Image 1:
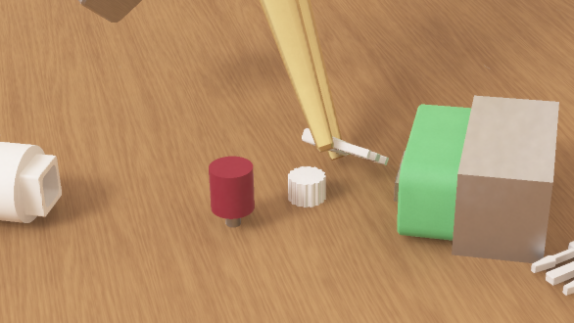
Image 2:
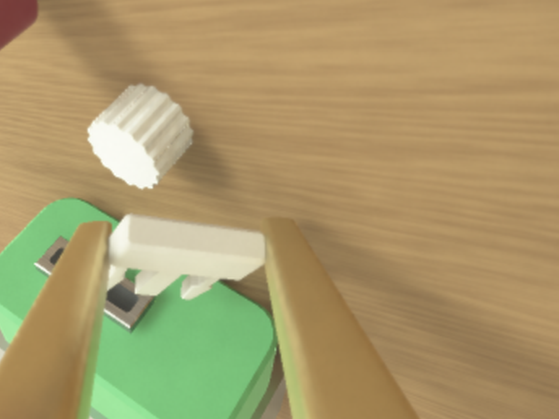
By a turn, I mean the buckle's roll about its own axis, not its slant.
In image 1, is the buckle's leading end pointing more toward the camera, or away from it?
Toward

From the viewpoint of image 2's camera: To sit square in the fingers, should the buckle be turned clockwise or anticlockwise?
Anticlockwise

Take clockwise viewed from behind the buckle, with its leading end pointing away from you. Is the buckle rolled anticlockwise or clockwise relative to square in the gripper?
Clockwise
